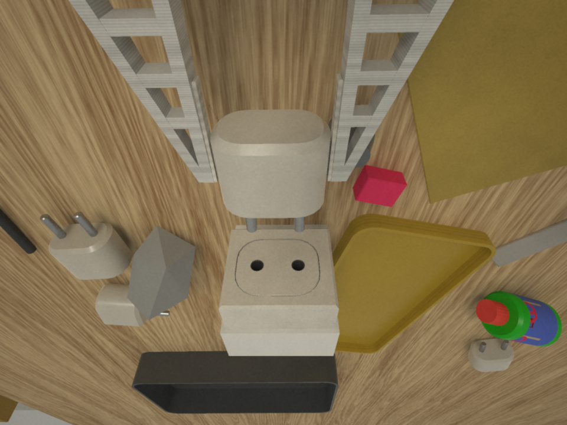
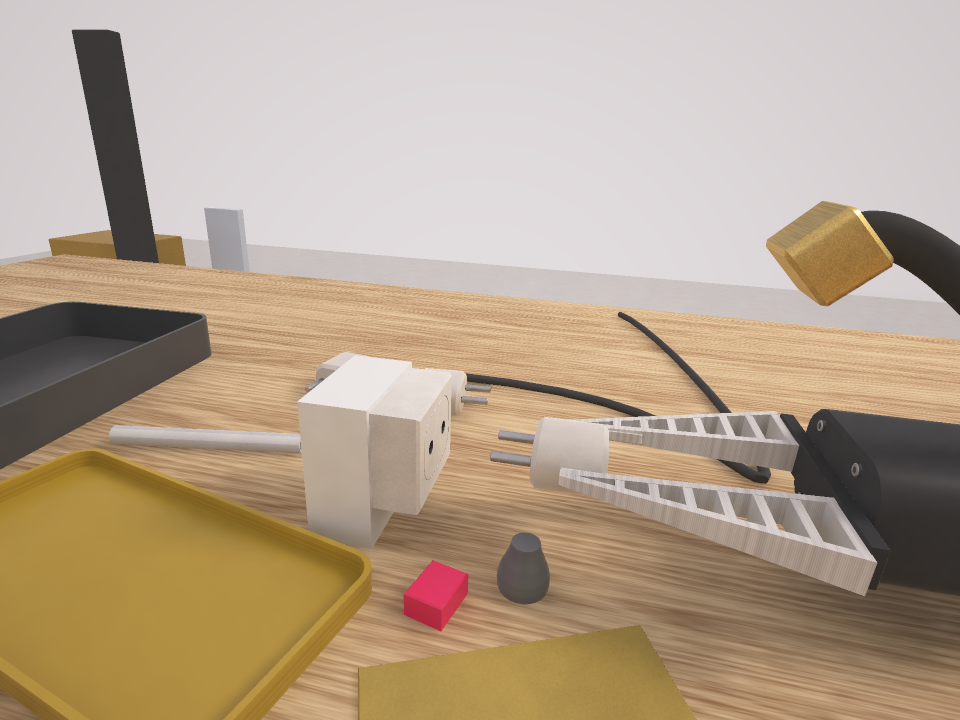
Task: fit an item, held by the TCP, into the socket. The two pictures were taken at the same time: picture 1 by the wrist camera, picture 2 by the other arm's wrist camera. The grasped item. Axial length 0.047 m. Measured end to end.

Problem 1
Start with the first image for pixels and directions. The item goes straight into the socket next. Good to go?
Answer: Yes. It's lined up and straight, so slide it straight in.
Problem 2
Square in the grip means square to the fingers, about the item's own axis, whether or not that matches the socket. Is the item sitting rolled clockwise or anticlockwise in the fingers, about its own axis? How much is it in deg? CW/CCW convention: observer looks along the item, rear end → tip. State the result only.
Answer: 0°
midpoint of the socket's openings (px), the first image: [277, 265]
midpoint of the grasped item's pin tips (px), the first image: [275, 229]
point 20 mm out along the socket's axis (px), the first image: [276, 238]
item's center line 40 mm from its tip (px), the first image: [271, 146]
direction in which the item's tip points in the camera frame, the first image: [0.01, 0.70, 0.72]
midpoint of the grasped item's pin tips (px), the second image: [494, 444]
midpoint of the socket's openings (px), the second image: [437, 436]
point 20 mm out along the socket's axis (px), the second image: [481, 443]
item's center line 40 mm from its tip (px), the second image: [588, 458]
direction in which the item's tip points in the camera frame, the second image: [-0.98, -0.11, 0.18]
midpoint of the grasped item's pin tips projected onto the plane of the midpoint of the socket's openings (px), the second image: [437, 436]
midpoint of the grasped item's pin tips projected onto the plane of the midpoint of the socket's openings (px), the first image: [277, 265]
